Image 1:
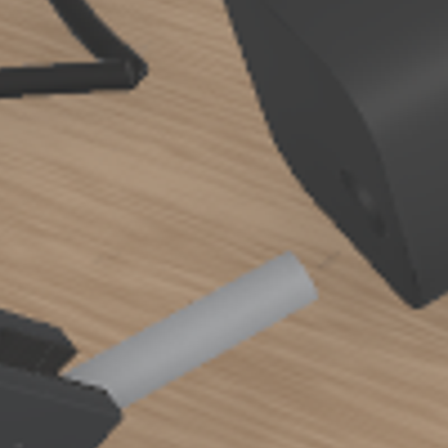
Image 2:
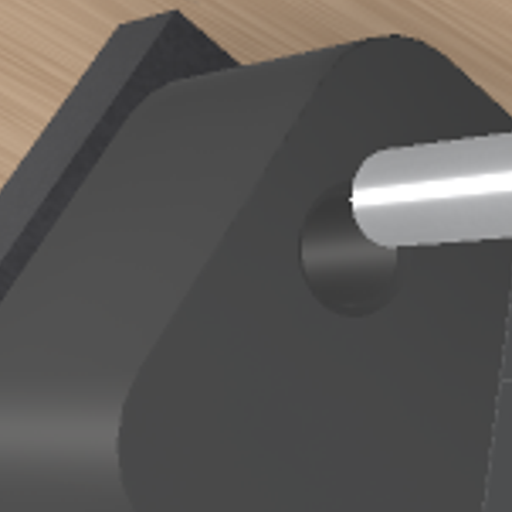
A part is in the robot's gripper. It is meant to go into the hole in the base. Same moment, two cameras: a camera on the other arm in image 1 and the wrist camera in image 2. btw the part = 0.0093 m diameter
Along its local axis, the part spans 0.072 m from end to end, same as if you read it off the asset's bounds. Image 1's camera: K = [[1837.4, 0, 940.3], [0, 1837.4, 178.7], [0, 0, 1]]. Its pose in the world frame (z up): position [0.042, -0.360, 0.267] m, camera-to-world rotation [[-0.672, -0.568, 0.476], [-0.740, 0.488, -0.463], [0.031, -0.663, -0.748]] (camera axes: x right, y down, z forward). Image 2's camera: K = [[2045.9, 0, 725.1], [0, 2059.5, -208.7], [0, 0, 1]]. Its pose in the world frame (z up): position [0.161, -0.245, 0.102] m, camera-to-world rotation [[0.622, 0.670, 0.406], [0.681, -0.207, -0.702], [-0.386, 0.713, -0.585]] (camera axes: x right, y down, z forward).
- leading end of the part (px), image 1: (303, 274)
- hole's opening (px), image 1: (364, 203)
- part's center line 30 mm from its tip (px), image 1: (129, 371)
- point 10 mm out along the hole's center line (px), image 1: (311, 232)
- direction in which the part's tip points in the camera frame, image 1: [0.76, -0.48, 0.44]
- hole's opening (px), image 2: (356, 247)
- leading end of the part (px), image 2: (391, 197)
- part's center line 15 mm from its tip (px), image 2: (488, 187)
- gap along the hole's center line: 15.6 mm
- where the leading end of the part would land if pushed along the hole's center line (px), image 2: (305, 208)
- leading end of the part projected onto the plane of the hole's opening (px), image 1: (386, 227)

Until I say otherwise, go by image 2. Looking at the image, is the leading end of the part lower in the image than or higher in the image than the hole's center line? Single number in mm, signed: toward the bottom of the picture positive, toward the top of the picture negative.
-4.5

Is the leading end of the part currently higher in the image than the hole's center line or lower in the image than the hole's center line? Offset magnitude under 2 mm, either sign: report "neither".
higher

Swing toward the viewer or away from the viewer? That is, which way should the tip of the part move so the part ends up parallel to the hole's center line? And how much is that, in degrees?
away, 1.8°

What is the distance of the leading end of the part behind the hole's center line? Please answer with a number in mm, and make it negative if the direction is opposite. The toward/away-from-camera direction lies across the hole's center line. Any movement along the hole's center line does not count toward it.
-5.8

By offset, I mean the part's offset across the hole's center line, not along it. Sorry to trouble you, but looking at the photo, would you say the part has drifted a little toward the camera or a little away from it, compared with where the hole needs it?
toward

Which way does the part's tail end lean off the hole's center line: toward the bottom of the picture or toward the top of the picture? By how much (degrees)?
down, 0.3°
